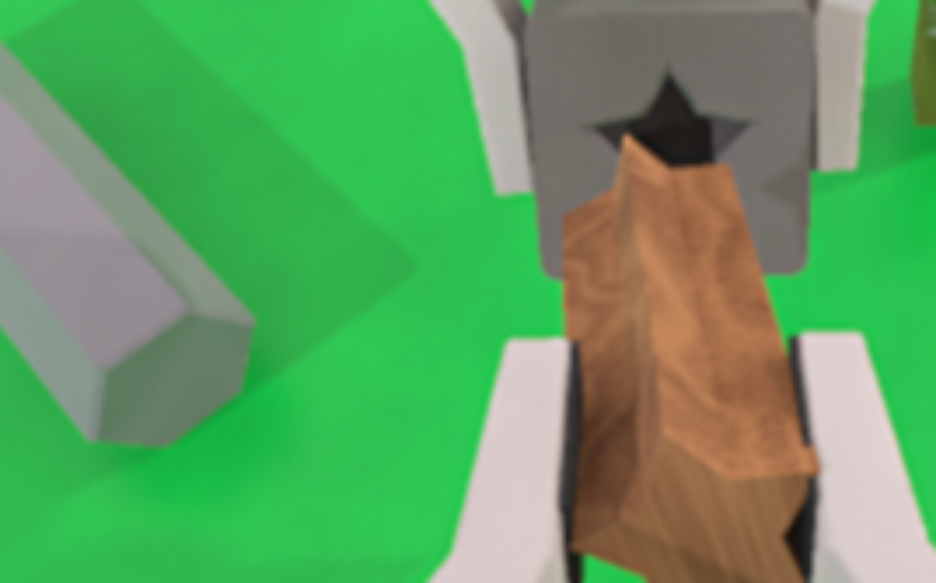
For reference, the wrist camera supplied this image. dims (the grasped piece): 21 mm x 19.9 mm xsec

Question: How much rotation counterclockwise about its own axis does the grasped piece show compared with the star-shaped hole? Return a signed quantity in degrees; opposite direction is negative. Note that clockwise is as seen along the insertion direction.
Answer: 16
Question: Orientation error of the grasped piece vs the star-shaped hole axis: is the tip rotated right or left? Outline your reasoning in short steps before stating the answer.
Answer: Tip at (653, 214)
50 mm back along its center line: (695, 478)
If it were straight, that would be at (651, 478)
The difference has a component of 44.8 px right
At about 11.74 px/mm, that's 44.8 / 11.74 = 3.8 mm
Its tail end leans asin(3.8 / 50) = 4° that way, so its tip points left
Answer: Left
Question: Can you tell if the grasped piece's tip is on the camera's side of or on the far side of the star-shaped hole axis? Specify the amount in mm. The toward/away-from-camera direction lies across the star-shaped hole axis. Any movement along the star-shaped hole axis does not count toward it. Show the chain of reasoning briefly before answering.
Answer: Tip at (653, 214), star-shaped hole at (671, 152)
Gap along the axis ≈ 23.5 mm
Pushed straight in, it lands at (654, 137)
Its miss has a component of 15.1 px towards the camera
Scale that way ≈ 6.65 px/mm
Offset = 15.1 / 6.65 = 2.3 mm
Answer: Camera's side, 2.3 mm
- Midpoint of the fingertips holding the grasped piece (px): (685, 404)
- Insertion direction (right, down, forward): [-0.02, -0.42, 0.91]
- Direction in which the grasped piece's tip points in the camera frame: [-0.09, -0.42, 0.90]
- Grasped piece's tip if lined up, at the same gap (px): (673, 230)
